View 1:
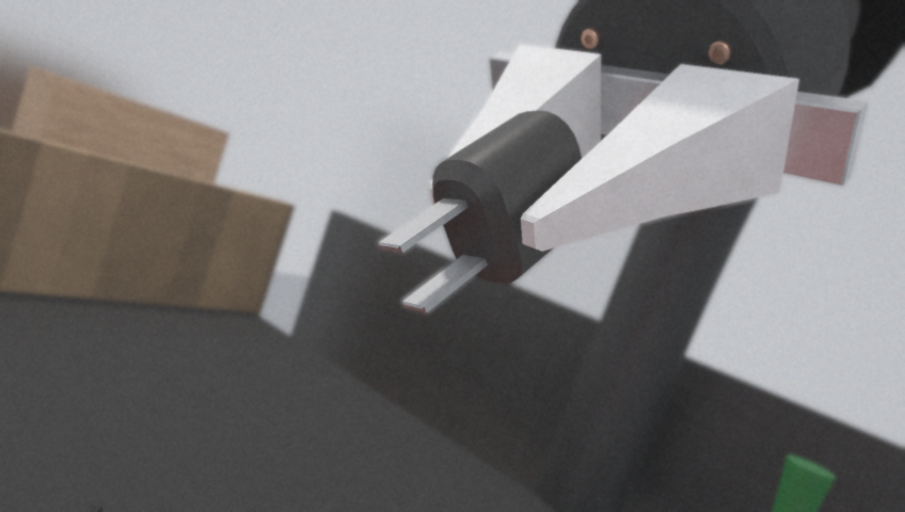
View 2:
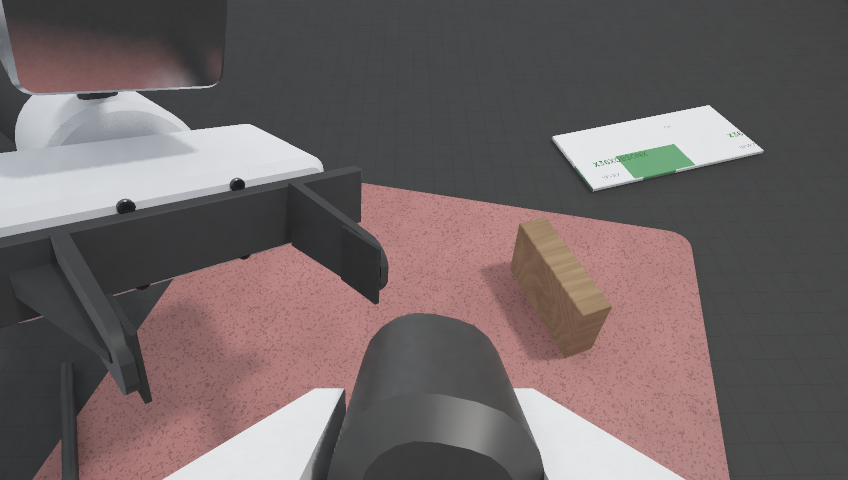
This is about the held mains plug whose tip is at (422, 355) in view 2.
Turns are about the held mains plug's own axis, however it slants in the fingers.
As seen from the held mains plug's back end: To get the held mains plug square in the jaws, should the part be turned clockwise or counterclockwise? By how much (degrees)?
Counterclockwise, 13°
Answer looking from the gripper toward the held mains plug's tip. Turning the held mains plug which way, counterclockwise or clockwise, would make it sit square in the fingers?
Counterclockwise
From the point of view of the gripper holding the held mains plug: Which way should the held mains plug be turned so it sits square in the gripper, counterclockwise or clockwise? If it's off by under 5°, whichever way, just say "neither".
Counterclockwise
